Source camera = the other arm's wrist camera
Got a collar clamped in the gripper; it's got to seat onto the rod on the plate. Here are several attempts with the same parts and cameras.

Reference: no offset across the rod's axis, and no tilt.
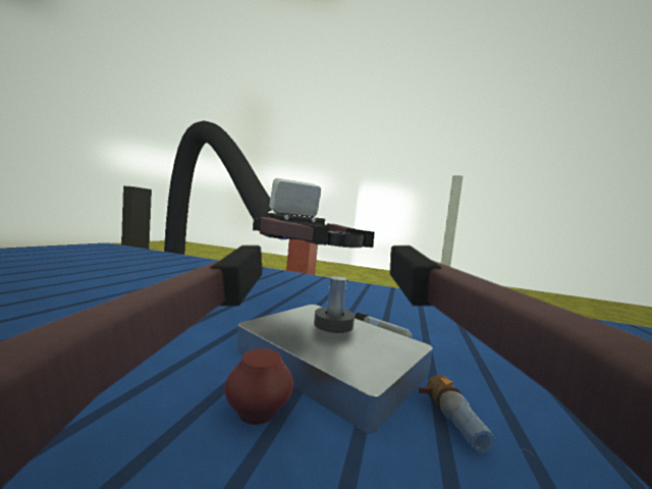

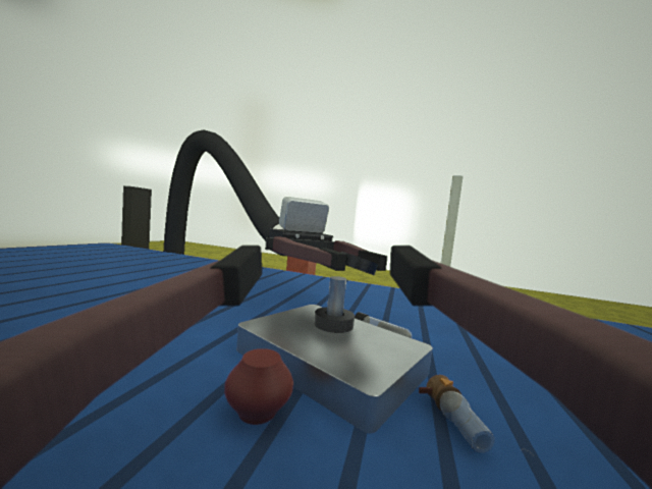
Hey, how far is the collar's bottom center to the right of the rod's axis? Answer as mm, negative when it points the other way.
14.3
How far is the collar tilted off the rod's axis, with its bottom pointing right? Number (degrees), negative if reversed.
-13
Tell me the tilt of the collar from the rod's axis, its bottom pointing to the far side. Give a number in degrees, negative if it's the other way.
-9
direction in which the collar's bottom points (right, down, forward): [-0.34, 0.94, -0.04]
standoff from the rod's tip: 7.4 mm

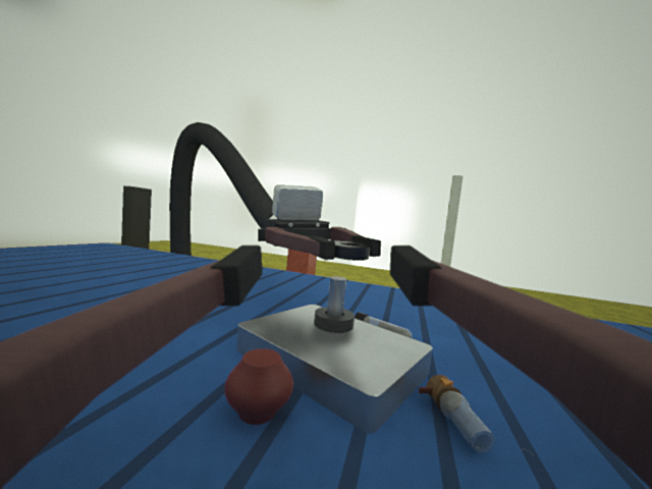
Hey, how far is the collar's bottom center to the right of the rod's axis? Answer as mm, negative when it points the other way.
6.6
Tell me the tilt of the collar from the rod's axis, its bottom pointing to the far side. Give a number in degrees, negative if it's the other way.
3
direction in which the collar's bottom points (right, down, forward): [-0.10, 0.99, 0.13]
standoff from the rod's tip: 19.6 mm

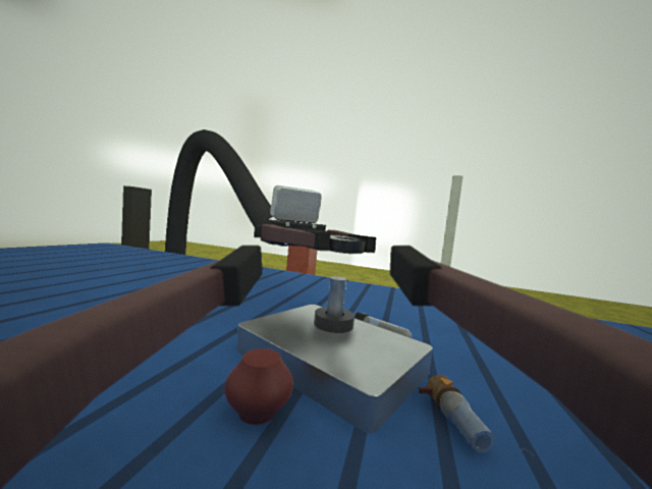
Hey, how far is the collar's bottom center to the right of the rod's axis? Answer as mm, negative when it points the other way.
1.8
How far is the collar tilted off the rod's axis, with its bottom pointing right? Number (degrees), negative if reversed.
0
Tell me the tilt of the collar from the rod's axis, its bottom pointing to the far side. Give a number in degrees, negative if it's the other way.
2
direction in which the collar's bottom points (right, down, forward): [-0.10, 0.99, 0.12]
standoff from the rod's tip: 24.3 mm

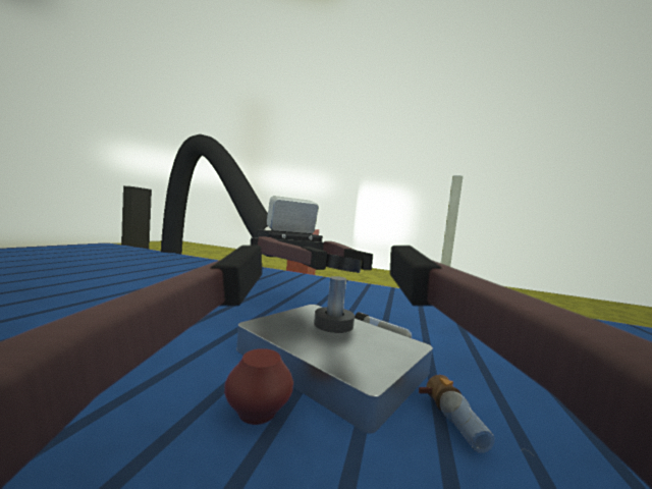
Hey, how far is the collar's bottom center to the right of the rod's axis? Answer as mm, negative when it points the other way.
0.2
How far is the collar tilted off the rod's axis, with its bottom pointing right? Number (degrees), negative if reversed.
-5
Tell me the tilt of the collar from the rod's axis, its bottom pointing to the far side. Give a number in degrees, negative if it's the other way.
-6
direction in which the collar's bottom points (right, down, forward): [-0.19, 0.98, -0.01]
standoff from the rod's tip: 9.0 mm

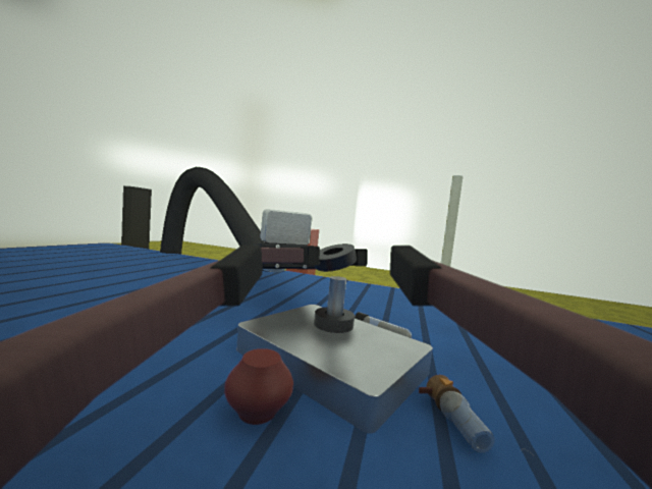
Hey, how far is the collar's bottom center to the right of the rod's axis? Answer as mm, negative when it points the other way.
-3.3
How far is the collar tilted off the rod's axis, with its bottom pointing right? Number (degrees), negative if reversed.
18
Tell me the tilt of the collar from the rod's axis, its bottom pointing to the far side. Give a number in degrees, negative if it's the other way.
12
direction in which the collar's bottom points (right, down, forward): [0.23, 0.94, 0.27]
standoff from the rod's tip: 14.4 mm

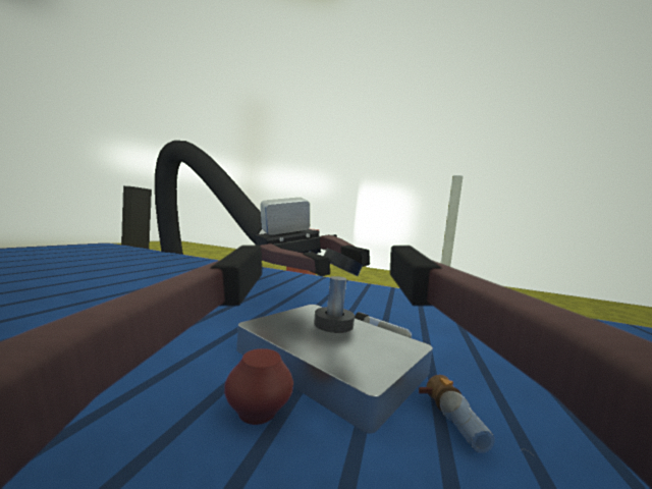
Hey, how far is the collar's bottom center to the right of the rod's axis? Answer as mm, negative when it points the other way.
0.1
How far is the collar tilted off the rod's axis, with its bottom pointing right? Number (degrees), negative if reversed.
-20
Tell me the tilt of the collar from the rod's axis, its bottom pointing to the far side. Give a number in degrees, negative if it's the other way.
-11
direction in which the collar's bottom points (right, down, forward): [-0.44, 0.90, -0.08]
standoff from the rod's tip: 8.4 mm

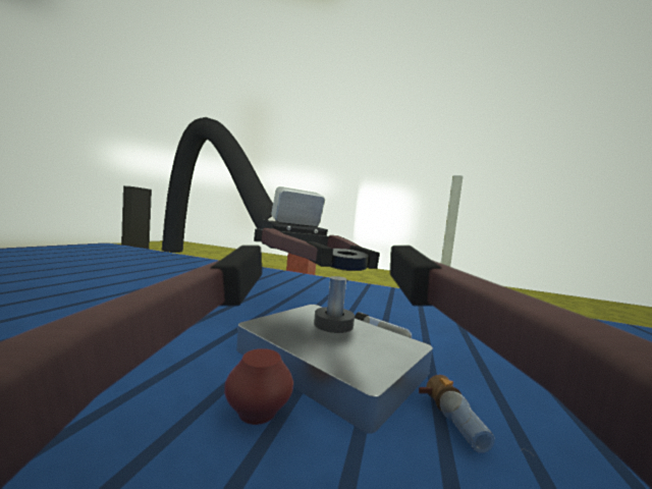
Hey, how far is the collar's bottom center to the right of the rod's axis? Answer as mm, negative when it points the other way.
5.1
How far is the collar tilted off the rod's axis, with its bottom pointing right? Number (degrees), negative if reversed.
0
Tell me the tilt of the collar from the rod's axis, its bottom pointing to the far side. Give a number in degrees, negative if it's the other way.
5
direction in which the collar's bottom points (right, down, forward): [-0.10, 0.98, 0.17]
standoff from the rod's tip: 12.7 mm
